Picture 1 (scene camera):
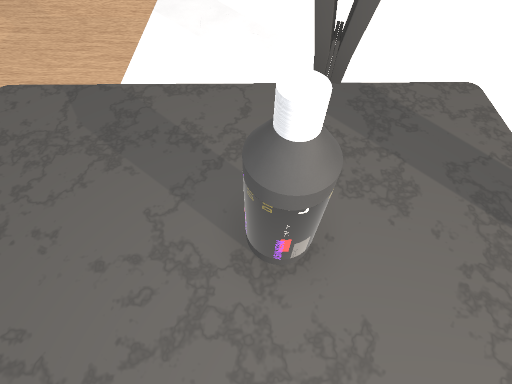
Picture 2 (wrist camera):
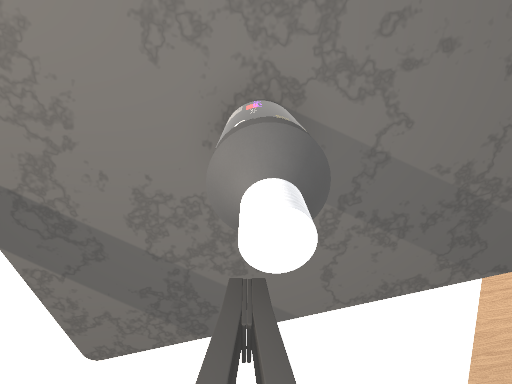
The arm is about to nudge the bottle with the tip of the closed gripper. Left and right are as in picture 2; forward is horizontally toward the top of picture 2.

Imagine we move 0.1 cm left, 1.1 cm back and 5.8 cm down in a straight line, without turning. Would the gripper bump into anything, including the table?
No.
